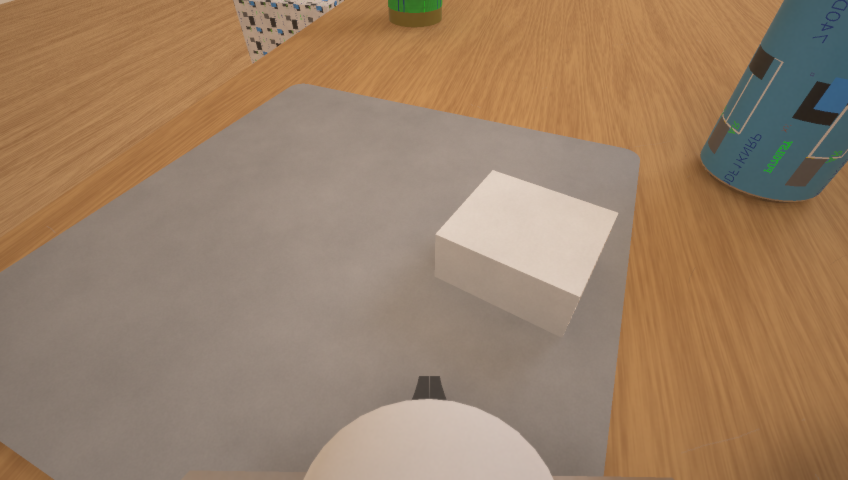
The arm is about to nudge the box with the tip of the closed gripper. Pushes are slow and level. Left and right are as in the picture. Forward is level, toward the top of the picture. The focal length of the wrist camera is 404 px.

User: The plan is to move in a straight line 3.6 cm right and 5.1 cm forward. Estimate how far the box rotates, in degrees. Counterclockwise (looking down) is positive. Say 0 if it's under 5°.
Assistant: 0

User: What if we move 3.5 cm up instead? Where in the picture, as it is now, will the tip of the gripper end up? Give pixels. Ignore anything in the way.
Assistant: [429, 340]

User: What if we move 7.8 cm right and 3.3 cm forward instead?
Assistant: [606, 315]
